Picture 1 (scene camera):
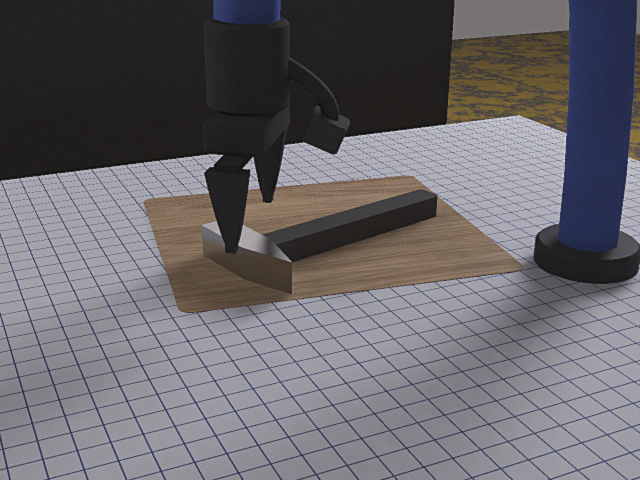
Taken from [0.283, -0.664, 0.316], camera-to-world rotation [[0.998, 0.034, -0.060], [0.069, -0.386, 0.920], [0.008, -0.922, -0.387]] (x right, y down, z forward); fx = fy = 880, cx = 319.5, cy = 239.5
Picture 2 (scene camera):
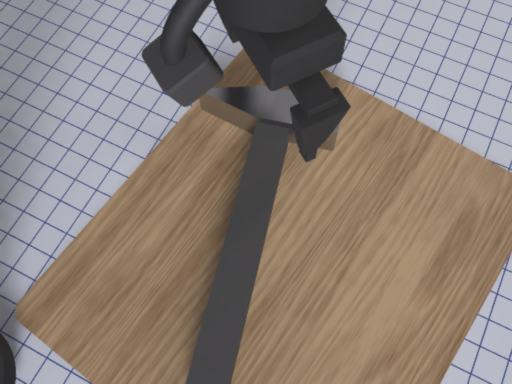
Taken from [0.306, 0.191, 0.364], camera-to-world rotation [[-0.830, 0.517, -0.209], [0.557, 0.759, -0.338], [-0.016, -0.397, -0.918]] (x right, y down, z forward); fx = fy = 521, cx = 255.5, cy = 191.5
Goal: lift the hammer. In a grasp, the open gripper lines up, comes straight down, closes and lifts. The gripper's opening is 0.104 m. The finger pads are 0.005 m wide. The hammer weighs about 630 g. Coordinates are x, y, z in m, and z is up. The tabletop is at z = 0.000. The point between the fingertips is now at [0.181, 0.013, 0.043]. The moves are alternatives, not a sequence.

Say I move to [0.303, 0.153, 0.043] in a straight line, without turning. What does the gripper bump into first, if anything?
Nothing

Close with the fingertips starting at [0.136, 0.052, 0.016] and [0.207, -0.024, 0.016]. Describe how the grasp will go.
A finger hits the hammer on the way in.

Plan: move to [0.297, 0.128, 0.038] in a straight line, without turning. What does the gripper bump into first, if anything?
Nothing

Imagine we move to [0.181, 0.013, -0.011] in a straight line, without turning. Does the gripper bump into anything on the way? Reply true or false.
true
